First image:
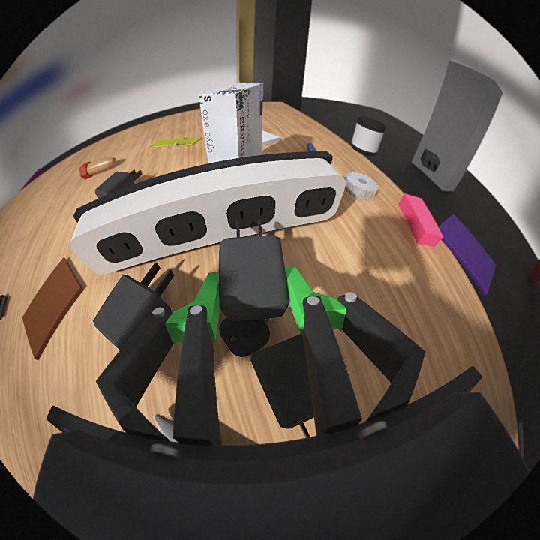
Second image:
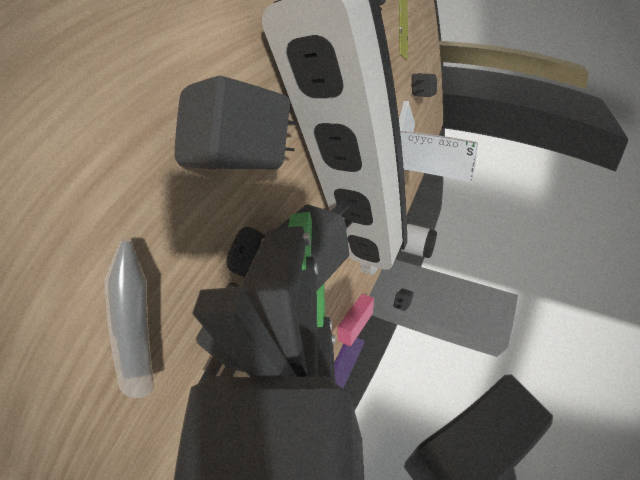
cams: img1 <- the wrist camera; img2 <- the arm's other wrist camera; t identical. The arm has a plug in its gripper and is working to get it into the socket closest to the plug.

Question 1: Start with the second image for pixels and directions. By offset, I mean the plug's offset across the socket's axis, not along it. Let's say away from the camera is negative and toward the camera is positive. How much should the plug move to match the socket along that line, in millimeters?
-3.5 mm
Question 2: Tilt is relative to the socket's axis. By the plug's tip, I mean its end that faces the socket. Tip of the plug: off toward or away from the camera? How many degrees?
Away, 6°
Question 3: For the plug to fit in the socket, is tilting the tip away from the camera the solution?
No
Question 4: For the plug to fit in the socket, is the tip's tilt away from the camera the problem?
Yes
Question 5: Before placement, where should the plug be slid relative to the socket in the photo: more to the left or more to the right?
It should be slid more to the right.
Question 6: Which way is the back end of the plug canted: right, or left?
It's canted left.
